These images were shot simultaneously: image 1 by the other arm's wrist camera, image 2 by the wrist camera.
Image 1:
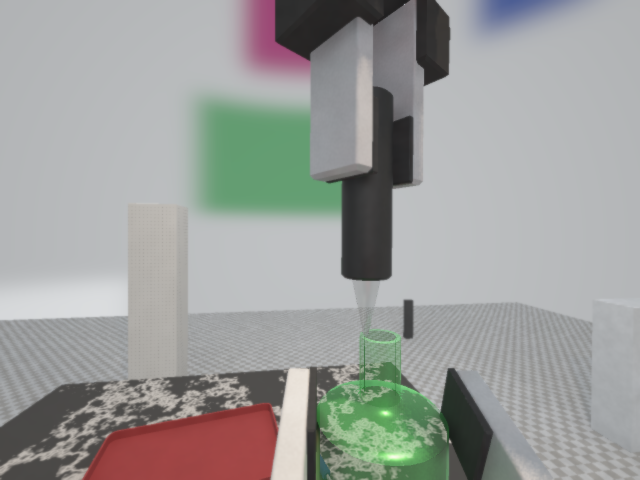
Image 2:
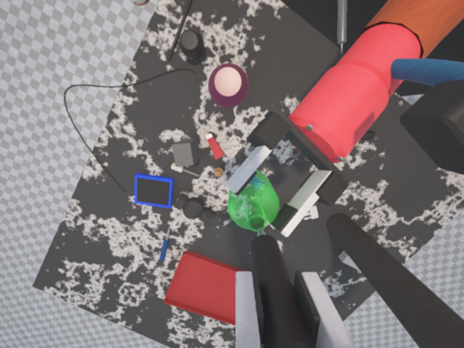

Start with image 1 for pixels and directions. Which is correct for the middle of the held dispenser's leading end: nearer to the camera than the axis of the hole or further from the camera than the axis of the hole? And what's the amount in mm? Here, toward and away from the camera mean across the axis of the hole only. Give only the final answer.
1.0 mm further
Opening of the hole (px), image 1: [380, 335]
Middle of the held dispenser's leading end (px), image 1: [365, 333]
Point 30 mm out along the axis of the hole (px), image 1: [380, 249]
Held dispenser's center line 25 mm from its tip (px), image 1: [366, 262]
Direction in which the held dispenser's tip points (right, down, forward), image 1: [-0.01, 1.00, 0.01]
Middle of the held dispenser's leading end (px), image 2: [260, 228]
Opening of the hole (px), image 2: [257, 223]
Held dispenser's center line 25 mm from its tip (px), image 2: [265, 251]
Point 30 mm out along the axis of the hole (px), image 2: [263, 250]
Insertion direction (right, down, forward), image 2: [0.01, -0.28, 0.96]
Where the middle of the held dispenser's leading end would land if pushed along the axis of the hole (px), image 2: [260, 228]
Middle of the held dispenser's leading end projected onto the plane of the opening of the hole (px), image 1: [365, 333]
